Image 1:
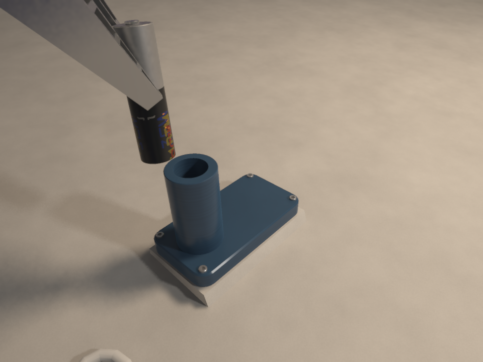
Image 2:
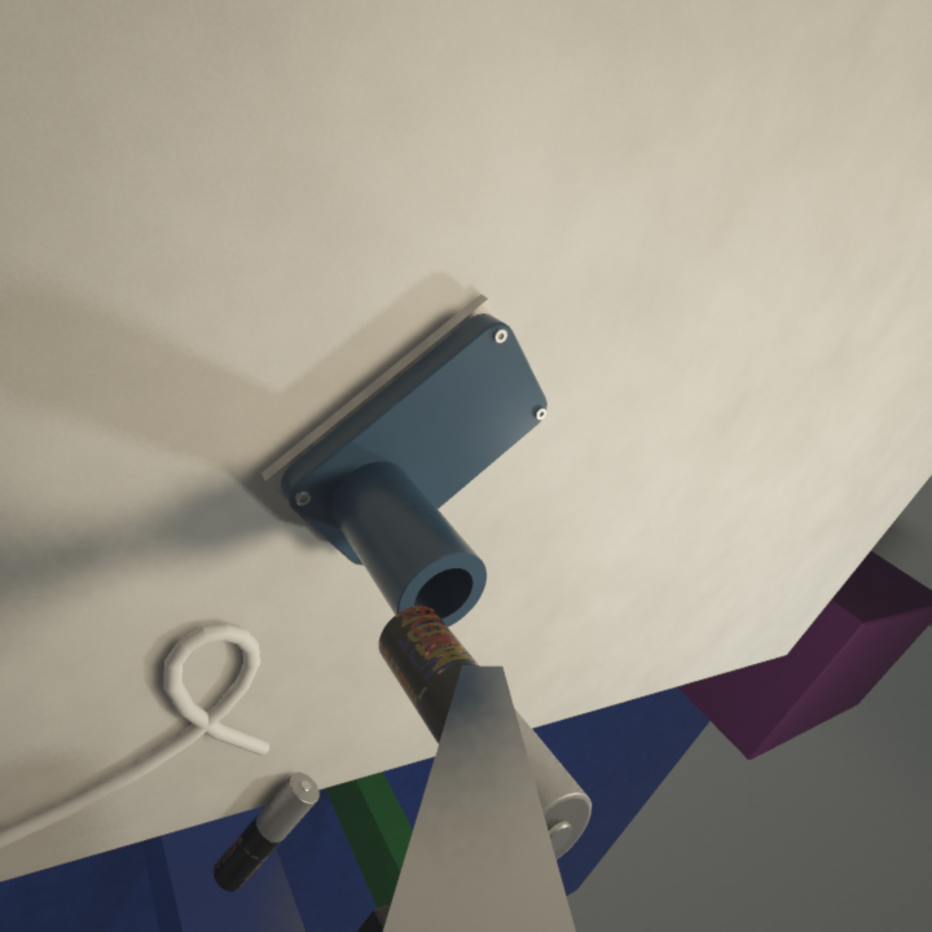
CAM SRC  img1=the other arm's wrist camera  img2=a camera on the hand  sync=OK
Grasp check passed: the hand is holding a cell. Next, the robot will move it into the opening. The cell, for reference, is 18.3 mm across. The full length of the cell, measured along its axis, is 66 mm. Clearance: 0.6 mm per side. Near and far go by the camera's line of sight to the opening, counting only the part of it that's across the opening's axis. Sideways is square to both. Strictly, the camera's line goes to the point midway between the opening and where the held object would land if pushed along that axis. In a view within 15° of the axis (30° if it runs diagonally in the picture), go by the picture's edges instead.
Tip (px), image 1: [158, 156]
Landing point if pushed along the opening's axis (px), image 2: [394, 611]
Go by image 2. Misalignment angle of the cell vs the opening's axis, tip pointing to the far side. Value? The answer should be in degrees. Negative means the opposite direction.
7
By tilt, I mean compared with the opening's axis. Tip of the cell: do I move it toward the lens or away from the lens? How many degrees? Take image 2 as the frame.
Toward the lens, 7°
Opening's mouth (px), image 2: [444, 595]
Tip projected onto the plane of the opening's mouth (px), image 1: [161, 171]
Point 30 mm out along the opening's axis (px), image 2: [498, 668]
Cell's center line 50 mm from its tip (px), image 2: [511, 774]
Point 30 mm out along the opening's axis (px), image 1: [184, 118]
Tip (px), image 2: [409, 634]
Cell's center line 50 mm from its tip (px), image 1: [139, 59]
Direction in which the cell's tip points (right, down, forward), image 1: [0.07, 0.87, 0.49]
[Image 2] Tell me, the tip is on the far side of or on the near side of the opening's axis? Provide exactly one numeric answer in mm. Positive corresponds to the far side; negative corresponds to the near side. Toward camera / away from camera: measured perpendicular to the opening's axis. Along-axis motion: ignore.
-7.4
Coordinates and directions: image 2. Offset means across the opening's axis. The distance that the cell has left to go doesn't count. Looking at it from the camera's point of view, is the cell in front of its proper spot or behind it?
front
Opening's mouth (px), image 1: [190, 167]
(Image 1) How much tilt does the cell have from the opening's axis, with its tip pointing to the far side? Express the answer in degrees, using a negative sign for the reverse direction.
-8
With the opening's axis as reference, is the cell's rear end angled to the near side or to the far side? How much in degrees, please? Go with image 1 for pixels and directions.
Far side, 8°
